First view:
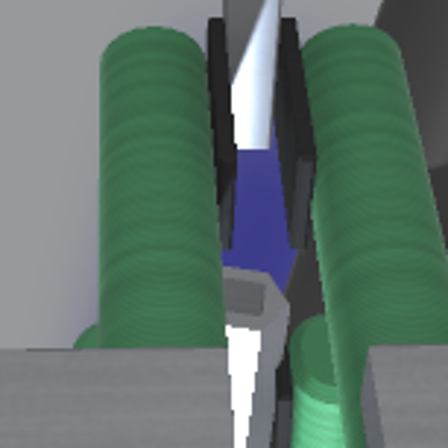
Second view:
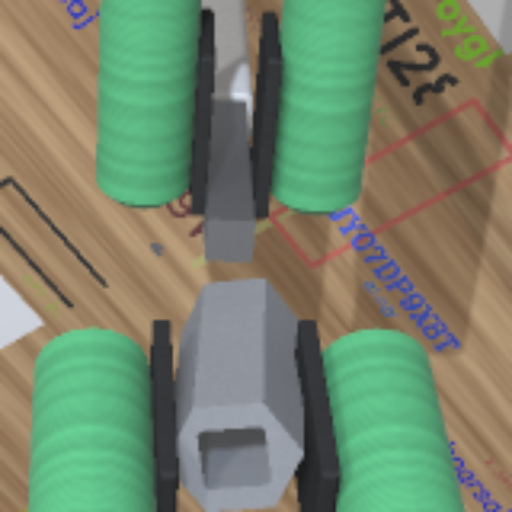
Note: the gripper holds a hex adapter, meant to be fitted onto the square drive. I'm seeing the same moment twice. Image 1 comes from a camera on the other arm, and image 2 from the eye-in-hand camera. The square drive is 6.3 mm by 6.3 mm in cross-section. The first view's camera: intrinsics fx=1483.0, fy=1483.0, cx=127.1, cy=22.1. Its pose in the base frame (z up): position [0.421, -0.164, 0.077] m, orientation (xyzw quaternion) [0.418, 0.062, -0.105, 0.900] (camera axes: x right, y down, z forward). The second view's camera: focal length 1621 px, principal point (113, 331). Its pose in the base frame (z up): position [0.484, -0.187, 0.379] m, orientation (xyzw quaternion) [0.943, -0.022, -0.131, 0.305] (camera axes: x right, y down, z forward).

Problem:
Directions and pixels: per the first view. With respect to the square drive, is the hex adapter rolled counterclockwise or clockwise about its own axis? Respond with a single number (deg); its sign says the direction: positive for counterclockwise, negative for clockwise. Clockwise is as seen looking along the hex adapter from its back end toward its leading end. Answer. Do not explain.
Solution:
10
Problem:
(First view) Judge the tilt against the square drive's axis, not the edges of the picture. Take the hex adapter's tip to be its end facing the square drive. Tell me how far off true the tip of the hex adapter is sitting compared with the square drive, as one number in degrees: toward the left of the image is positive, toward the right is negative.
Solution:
-3°
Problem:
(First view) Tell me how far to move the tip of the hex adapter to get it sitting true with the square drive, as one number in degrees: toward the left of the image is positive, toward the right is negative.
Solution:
3°
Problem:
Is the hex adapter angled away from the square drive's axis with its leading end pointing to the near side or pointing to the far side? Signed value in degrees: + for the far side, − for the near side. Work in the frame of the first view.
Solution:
9
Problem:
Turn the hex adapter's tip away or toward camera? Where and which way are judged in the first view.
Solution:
toward
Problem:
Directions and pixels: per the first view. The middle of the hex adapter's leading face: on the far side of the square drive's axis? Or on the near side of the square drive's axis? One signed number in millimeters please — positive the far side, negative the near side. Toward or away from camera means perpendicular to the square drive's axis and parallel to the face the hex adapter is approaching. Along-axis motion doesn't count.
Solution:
-4.6
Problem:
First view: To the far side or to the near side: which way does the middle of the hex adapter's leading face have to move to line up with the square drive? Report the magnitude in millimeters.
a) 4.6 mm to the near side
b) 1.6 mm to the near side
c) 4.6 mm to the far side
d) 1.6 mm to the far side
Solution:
c
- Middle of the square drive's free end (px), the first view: (244, 131)
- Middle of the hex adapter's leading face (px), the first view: (239, 296)
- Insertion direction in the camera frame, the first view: [-0.01, -0.77, -0.63]
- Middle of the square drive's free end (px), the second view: (229, 241)
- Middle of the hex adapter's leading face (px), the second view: (240, 326)
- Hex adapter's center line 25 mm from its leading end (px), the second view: (235, 434)
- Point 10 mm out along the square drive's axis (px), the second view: (232, 283)
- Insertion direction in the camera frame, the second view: [0.03, -0.58, 0.82]
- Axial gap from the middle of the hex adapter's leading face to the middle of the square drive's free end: 26.0 mm
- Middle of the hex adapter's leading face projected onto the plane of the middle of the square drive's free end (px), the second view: (233, 210)
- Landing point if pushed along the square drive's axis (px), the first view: (248, 157)
